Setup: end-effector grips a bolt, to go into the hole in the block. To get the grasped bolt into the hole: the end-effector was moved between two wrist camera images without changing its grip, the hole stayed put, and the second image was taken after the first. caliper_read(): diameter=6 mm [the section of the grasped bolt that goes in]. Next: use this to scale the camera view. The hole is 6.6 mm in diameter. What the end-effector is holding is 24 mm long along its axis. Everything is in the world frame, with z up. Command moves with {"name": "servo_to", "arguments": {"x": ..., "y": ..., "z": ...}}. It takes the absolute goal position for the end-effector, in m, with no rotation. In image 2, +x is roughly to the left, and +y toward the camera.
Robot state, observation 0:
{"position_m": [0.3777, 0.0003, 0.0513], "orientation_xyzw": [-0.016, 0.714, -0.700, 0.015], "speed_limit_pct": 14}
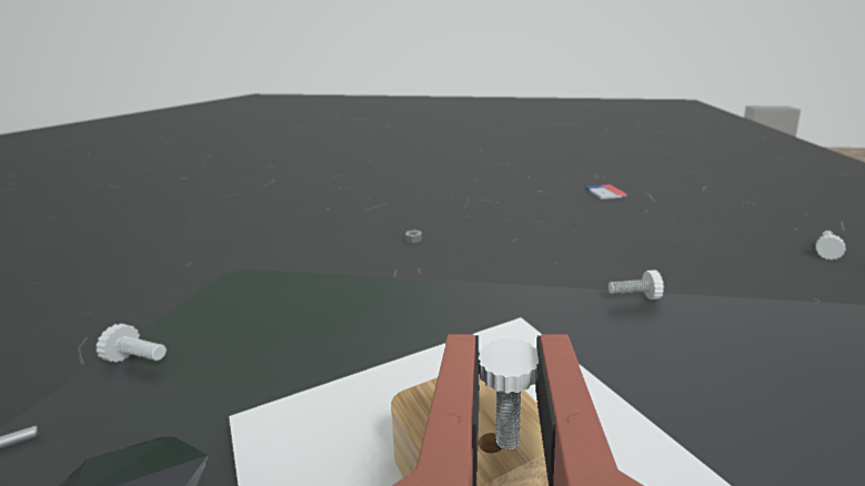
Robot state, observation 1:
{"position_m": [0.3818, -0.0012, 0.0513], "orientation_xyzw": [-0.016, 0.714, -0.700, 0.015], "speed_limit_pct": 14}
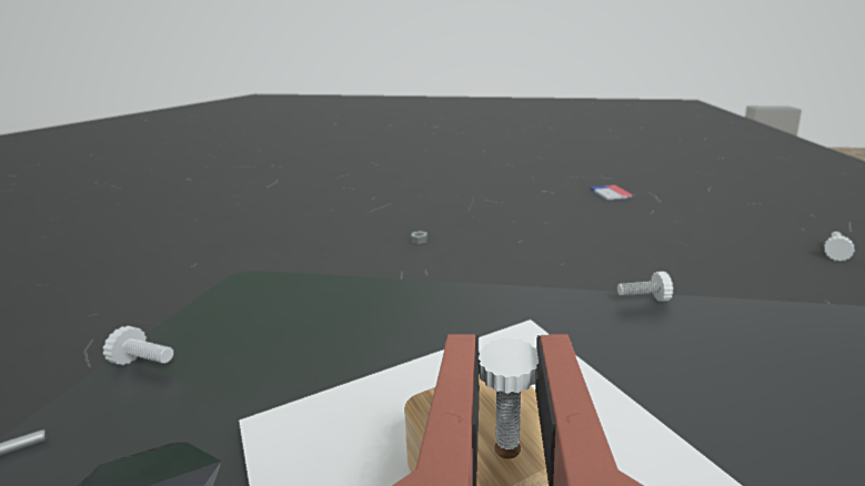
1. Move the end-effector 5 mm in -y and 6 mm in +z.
{"name": "servo_to", "arguments": {"x": 0.3818, "y": -0.0062, "z": 0.0573}}
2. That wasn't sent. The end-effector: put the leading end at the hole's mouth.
{"name": "servo_to", "arguments": {"x": 0.3818, "y": -0.0018, "z": 0.0484}}
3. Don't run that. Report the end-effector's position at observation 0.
[0.3777, 0.0003, 0.0513]
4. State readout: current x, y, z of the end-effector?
[0.3818, -0.0012, 0.0513]
